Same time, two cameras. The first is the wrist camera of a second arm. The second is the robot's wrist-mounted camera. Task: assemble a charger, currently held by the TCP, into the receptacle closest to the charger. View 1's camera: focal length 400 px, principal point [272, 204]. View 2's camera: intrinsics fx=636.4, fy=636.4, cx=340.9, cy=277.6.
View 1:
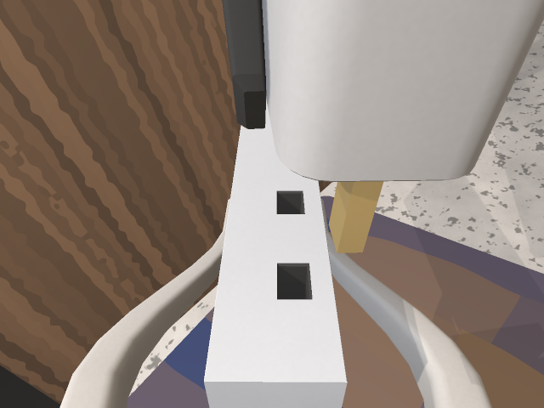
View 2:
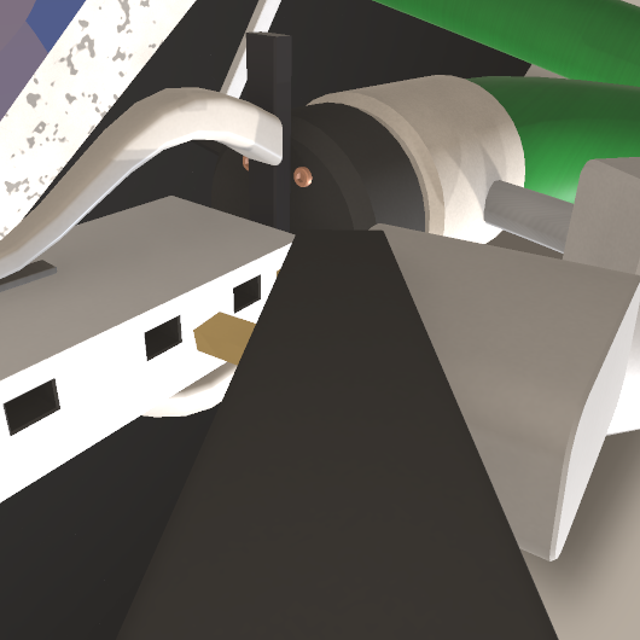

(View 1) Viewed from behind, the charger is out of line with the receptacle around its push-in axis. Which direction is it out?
Counterclockwise
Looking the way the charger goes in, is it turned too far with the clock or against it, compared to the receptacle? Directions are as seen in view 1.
Against it
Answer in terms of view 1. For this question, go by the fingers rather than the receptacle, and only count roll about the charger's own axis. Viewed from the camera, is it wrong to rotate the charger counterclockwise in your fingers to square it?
Yes
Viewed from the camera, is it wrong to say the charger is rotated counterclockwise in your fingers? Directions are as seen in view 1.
No
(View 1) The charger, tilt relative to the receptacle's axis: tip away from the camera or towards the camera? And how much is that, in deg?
away, 2 degrees
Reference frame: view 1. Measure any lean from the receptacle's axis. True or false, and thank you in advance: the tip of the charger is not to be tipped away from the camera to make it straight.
True
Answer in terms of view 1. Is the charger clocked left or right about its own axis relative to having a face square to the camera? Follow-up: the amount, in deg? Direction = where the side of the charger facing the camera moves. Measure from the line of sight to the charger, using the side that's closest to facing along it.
right, 19 degrees
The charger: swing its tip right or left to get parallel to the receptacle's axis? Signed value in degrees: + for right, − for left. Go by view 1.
+4
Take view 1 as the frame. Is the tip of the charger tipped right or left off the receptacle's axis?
left
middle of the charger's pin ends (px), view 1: [330, 196]
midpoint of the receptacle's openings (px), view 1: [291, 237]
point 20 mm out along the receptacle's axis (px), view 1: [295, 148]
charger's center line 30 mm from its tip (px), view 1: [365, 19]
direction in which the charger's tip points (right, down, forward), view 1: [-0.06, 0.76, 0.65]
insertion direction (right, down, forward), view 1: [0.00, 0.78, 0.62]
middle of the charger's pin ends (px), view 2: [248, 299]
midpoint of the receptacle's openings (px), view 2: [208, 314]
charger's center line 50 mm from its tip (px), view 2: [523, 382]
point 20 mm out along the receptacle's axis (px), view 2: [290, 349]
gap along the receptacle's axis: 10.3 mm
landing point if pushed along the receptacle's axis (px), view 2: [207, 283]
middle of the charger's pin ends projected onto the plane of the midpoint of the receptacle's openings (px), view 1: [325, 237]
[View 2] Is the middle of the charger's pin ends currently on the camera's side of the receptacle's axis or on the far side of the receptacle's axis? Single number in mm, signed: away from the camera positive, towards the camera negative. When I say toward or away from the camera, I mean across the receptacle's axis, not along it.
-3.9
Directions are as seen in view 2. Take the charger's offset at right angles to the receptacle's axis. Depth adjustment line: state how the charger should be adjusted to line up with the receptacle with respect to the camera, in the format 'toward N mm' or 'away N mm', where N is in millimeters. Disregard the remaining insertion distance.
away 3.9 mm
